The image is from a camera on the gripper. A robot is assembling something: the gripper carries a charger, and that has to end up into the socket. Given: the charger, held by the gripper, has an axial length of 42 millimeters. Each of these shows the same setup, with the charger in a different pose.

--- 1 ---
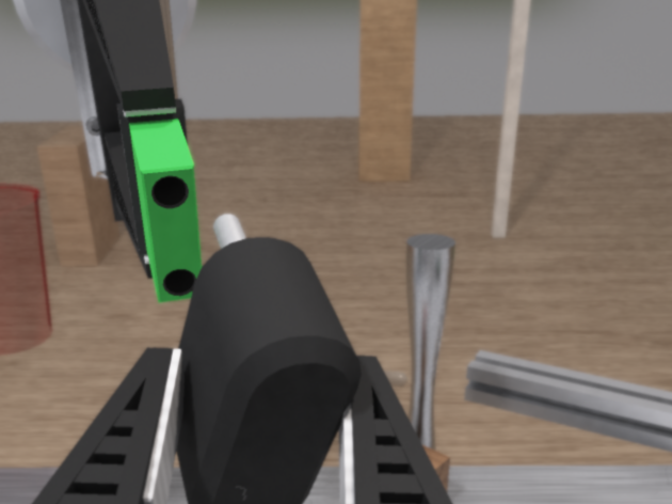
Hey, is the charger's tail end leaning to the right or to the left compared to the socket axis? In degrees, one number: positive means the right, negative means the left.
1
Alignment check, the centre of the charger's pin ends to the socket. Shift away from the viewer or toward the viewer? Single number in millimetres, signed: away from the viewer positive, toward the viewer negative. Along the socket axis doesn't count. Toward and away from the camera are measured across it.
-1
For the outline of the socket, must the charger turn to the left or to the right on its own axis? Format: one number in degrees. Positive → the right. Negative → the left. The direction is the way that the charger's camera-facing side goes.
-16
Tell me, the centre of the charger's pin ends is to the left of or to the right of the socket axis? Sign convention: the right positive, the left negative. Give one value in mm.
5

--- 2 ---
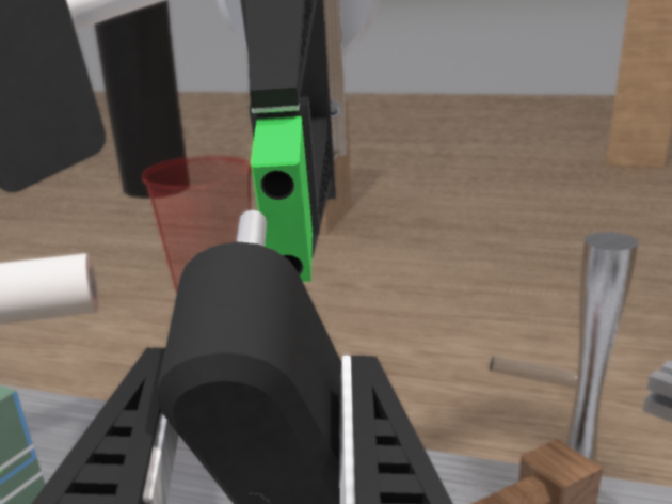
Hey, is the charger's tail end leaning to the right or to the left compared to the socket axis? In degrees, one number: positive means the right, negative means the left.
0
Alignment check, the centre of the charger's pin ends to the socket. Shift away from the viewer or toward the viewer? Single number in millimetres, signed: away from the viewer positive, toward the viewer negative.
6
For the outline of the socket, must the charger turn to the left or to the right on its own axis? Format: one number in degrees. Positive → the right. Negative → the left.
16
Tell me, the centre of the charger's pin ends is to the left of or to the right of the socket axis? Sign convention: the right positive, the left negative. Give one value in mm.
-1

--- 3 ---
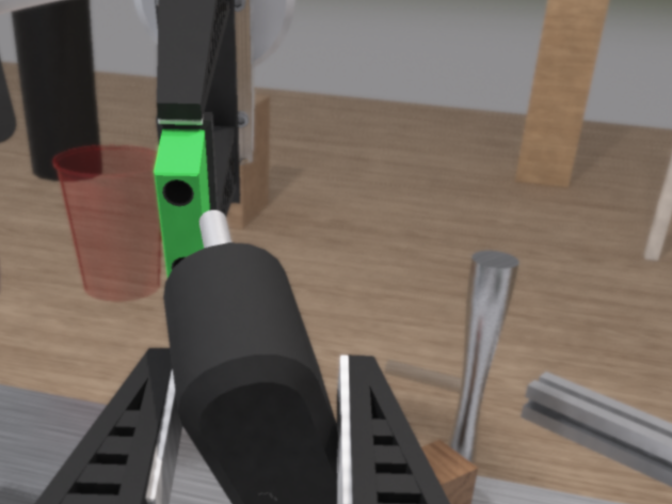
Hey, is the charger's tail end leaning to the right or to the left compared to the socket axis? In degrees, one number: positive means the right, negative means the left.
10
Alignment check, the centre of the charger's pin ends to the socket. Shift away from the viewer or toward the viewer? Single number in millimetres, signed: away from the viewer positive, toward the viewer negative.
17
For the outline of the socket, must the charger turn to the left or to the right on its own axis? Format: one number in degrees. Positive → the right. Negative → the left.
16
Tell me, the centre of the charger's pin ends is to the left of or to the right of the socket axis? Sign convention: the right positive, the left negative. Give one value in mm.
10

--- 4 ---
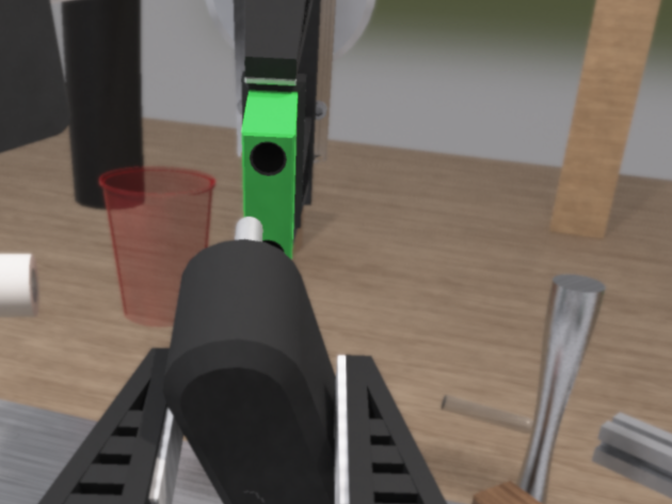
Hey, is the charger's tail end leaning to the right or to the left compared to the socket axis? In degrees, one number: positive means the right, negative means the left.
2
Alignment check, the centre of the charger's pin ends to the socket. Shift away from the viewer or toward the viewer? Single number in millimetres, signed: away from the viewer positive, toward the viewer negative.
-6
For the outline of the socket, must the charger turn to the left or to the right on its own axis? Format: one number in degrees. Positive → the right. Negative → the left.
17
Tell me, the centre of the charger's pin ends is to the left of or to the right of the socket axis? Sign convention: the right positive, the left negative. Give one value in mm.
1

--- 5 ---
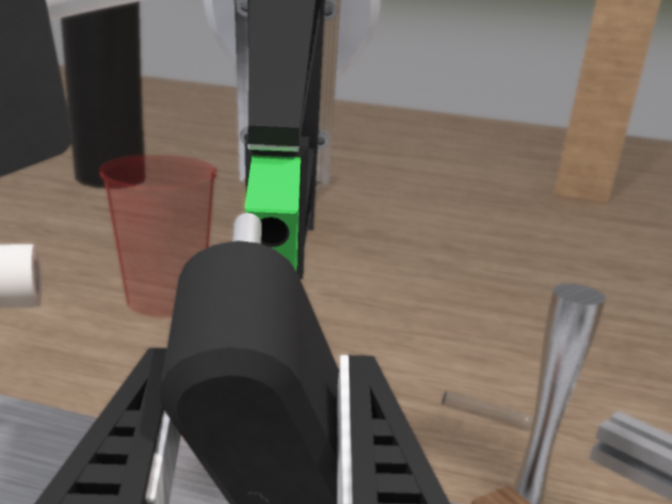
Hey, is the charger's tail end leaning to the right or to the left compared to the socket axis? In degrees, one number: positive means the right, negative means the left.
2
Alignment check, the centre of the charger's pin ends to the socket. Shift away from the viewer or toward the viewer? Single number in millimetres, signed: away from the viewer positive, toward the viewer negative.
5
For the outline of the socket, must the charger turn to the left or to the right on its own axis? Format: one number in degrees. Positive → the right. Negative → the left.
20
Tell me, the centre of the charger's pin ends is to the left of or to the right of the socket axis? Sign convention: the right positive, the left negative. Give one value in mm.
-1
